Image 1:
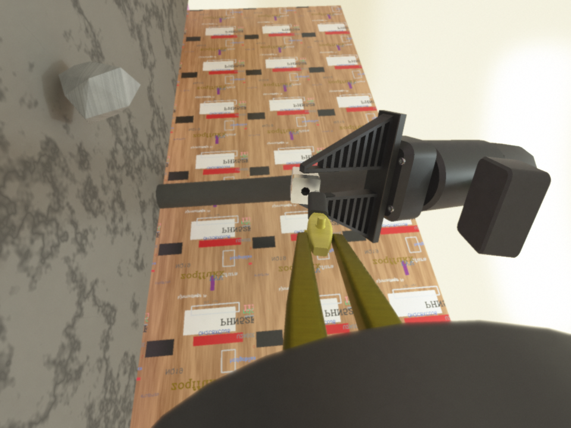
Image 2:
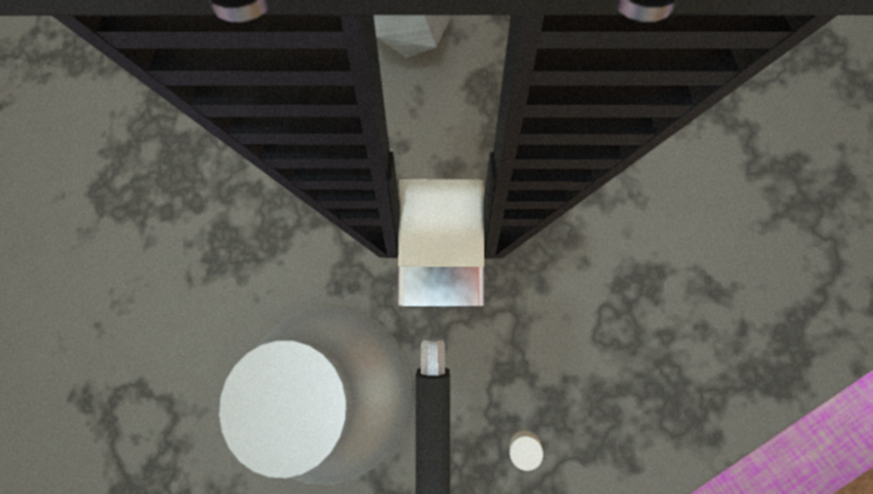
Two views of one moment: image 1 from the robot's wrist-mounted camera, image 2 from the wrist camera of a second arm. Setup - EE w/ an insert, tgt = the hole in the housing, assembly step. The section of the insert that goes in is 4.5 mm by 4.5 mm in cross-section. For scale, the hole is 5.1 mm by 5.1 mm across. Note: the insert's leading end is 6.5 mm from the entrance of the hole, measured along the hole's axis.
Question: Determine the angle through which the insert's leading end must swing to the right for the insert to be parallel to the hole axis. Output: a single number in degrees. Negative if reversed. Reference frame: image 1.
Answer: -3
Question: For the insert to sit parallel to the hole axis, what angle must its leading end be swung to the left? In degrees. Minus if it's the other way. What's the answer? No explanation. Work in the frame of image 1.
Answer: 3
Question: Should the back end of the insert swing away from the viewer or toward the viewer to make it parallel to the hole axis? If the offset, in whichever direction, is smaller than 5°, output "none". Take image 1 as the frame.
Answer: none
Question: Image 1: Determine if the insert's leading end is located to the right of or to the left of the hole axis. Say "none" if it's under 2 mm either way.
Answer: Right
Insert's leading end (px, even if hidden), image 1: (316, 193)
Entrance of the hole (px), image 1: (305, 191)
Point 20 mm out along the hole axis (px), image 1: (307, 203)
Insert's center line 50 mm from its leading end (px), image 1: (319, 232)
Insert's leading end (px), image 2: (433, 339)
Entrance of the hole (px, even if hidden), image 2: (441, 304)
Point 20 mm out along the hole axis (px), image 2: (440, 404)
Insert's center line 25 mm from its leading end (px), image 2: (433, 471)
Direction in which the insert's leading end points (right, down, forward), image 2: [0.00, -1.00, 0.02]
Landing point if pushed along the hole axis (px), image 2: (433, 305)
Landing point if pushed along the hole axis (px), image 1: (315, 189)
